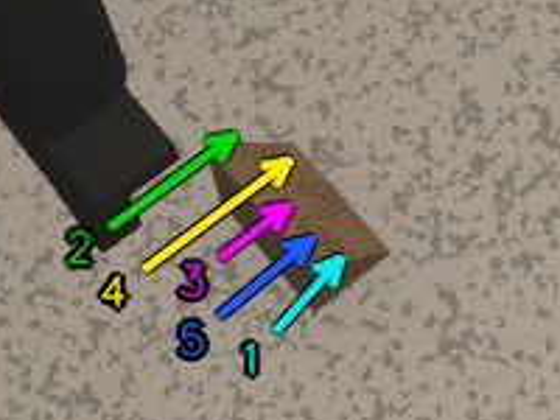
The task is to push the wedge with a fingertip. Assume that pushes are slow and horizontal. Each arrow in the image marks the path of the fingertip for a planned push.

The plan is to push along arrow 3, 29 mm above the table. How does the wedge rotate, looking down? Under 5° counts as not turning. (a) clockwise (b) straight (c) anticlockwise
b
